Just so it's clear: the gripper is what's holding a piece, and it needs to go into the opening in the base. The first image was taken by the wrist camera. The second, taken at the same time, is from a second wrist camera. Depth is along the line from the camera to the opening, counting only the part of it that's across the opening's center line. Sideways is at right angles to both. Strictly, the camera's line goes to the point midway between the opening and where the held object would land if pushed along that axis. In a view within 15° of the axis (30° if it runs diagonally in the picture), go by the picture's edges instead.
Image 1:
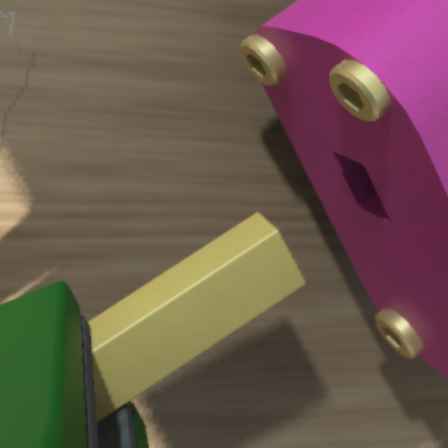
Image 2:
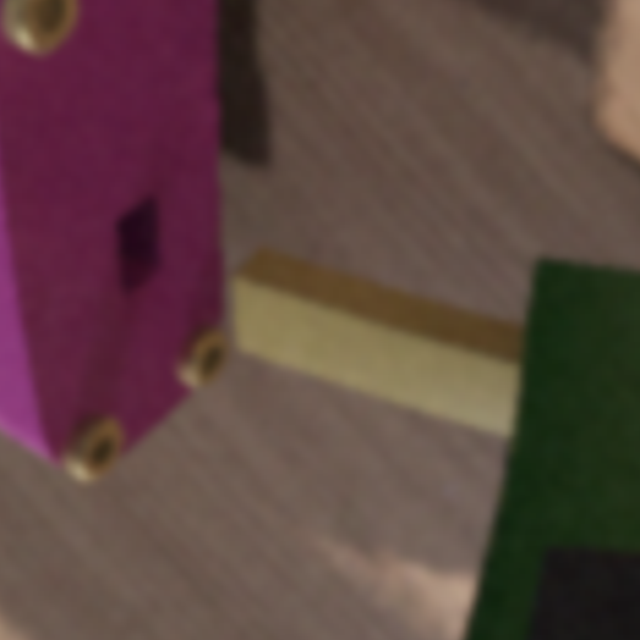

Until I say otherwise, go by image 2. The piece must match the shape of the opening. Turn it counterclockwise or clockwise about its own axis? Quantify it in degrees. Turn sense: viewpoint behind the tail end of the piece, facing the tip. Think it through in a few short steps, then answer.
Across its tip, its midline runs from (246, 258) to (250, 332)
Matched to the opening, that would run from (246, 258) to (250, 332)
So it's rolled about 0°
=> 0°
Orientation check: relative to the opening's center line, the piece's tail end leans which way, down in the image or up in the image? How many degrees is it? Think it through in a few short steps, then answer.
Tip at (248, 296)
20 mm back along its center line: (453, 362)
If it were straight, that would be at (441, 380)
The difference has a component of 20.8 px up in the image
At about 11.5 px/mm, that's 20.8 / 11.5 = 1.8 mm
Its tail end leans asin(1.8 / 20) = 5° that way, so its tip points down in the image
=> 5° up
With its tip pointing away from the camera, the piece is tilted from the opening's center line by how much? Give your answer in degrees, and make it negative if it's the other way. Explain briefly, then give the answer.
If it were straight, the piece would be seen about 61° from end-on
It's seen about 66° from end-on
Its tail end leans 66 - 61 = 5° farther from the camera, so its tip points closer to the camera
=> -5
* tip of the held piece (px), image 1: (282, 246)
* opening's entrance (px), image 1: (361, 186)
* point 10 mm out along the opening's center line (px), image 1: (301, 233)
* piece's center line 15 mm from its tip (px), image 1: (180, 313)
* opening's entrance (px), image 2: (139, 245)
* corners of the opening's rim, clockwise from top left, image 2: (115, 219), (156, 192), (162, 270), (123, 298)
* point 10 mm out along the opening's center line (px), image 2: (221, 285)
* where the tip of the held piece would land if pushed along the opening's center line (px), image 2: (140, 244)
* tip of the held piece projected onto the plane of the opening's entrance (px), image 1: (360, 186)
